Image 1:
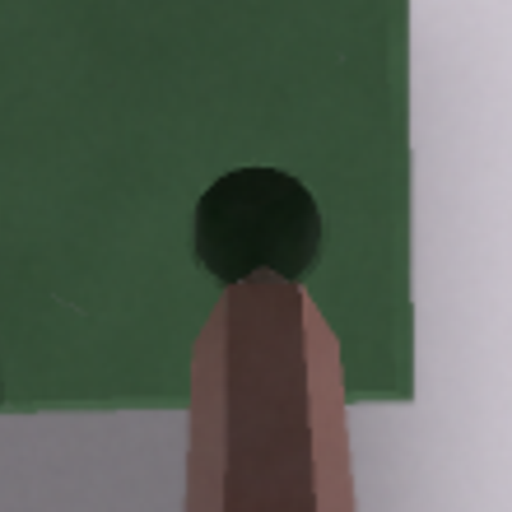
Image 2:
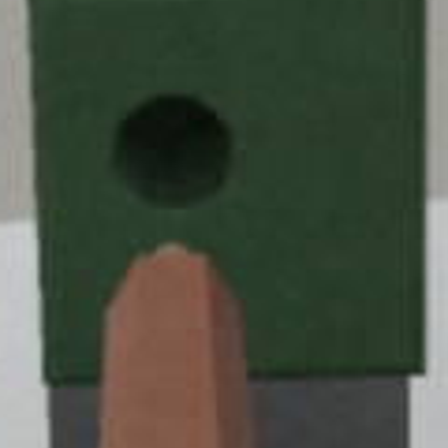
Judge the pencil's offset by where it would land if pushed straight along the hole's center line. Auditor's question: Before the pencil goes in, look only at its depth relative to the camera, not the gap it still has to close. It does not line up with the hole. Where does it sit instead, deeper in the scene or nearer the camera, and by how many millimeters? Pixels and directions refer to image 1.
Nearer the camera, 3 mm
